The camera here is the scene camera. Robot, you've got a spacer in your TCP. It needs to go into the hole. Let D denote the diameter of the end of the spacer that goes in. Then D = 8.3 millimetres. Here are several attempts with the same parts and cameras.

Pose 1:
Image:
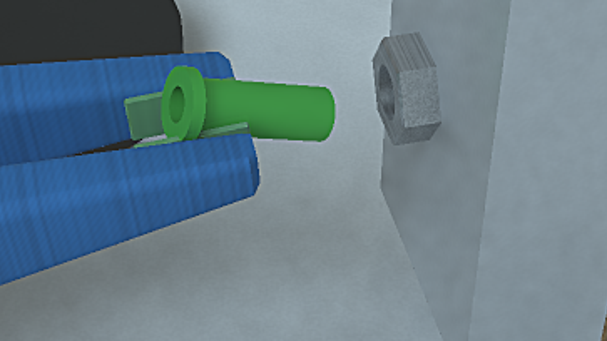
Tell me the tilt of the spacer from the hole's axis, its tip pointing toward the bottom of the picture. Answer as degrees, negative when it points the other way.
11
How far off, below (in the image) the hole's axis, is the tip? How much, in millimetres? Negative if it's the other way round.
1.8
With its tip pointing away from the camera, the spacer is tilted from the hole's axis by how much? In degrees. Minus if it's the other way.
18
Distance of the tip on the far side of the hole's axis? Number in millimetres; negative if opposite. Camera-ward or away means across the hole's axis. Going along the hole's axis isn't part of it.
-5.9
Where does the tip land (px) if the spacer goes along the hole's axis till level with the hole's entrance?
[397, 102]

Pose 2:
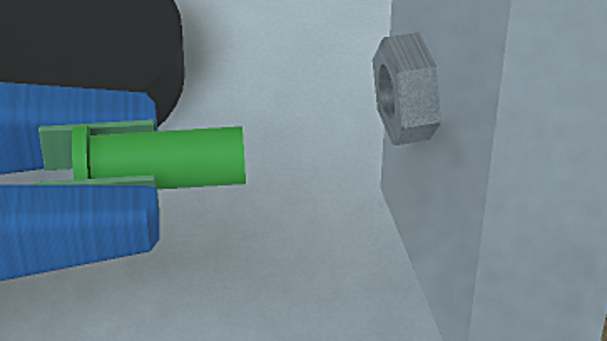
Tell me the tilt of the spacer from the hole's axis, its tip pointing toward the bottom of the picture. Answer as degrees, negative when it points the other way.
5
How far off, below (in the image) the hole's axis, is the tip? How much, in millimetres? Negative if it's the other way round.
5.9
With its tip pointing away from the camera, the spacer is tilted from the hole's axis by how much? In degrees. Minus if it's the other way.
-8
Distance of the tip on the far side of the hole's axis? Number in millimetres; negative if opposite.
-16.3
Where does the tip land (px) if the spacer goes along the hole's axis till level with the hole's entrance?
[419, 127]

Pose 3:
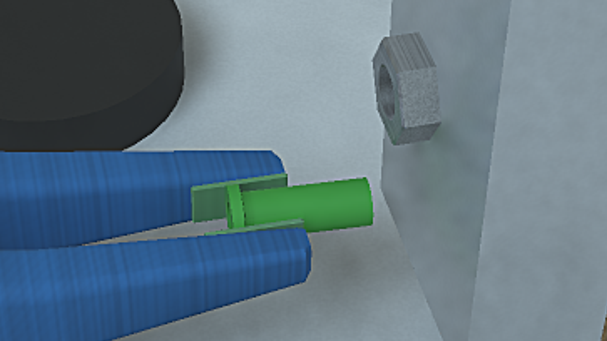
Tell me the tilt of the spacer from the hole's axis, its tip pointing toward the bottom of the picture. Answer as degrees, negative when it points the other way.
3
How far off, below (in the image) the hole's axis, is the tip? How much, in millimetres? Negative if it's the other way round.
17.0
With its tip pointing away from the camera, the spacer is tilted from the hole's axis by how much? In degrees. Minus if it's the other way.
-3
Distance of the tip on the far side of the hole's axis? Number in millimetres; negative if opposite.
23.4
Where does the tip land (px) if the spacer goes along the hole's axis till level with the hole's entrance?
[370, 201]
